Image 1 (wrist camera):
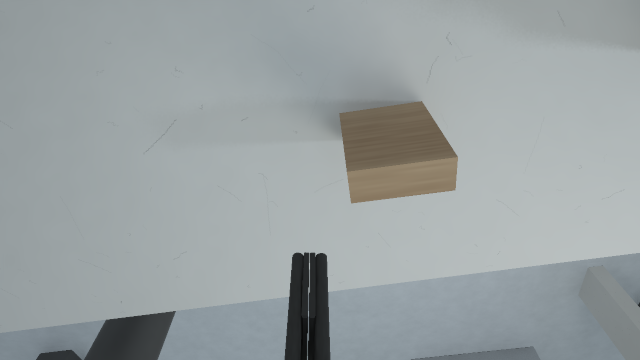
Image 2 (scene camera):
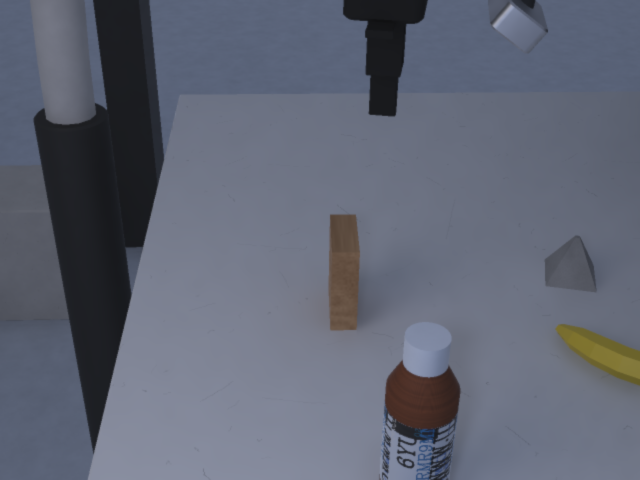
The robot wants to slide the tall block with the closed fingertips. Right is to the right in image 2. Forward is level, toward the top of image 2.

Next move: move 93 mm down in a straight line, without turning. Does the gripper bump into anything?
No
